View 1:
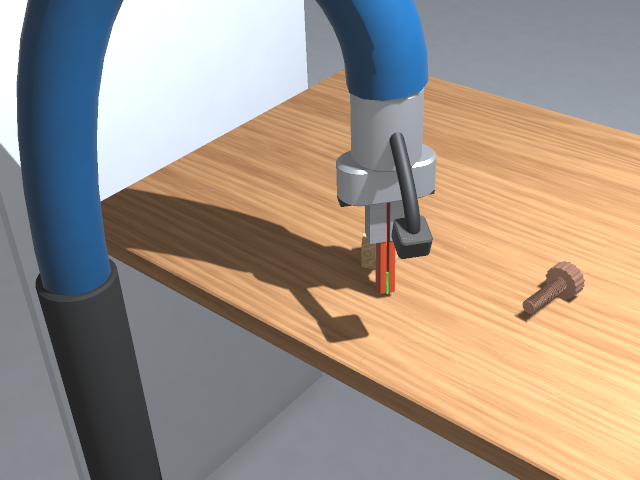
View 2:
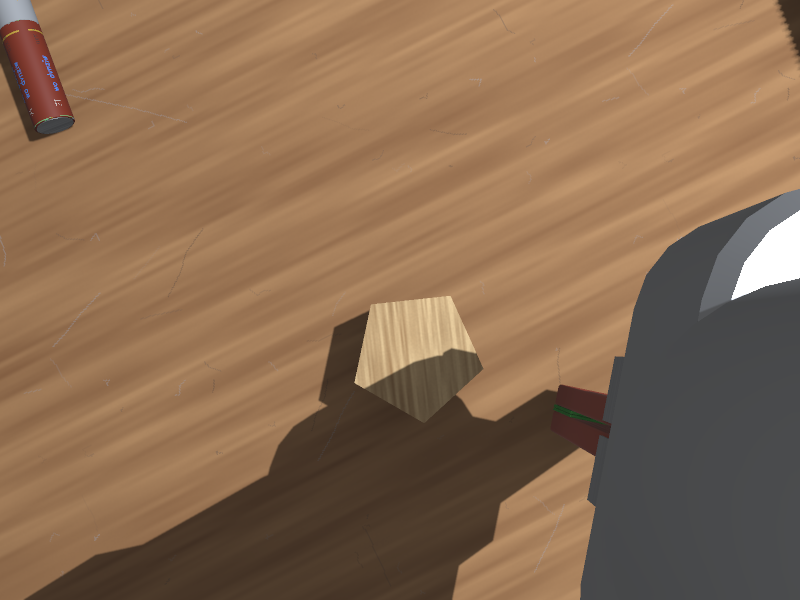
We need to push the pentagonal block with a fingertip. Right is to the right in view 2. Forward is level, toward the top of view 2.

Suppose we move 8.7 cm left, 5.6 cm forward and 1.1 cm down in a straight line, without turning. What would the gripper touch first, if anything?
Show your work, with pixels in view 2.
Path of the gripper's tip: (578, 412) to (339, 259)
Height above the table: 0.7 cm to -0.4 cm
After 3.3 cm, a finger hits the pentagonal block at (482, 368).
Answer: The pentagonal block
